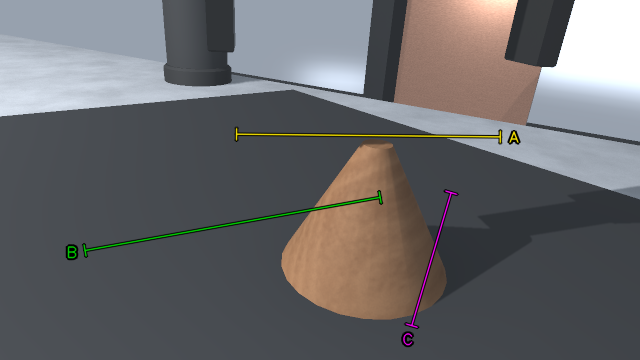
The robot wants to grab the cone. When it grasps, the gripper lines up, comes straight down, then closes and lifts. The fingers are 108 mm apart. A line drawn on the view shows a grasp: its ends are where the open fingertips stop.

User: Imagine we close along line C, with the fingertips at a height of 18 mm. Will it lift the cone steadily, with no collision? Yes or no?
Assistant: No
